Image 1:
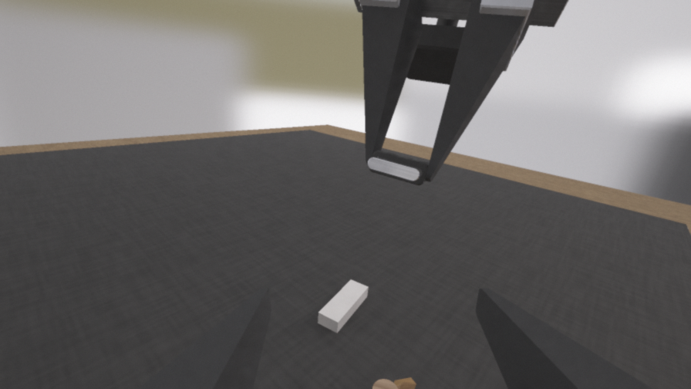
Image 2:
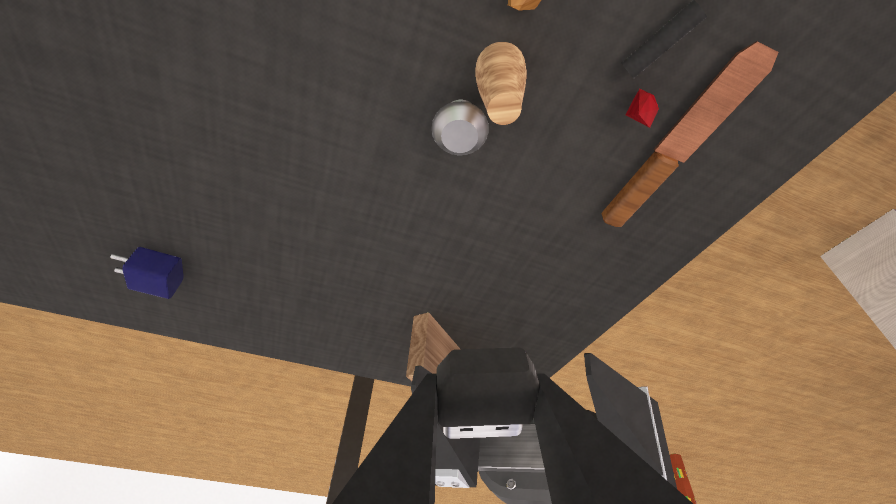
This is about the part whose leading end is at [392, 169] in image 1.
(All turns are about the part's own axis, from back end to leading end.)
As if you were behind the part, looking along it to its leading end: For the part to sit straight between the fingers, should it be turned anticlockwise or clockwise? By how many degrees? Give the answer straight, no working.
2° clockwise
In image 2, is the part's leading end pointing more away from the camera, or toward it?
Away
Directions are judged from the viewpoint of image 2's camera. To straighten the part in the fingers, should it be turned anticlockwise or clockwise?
Clockwise
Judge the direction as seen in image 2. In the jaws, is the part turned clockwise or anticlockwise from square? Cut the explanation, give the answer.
Anticlockwise
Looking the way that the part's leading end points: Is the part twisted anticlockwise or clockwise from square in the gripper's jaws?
Anticlockwise
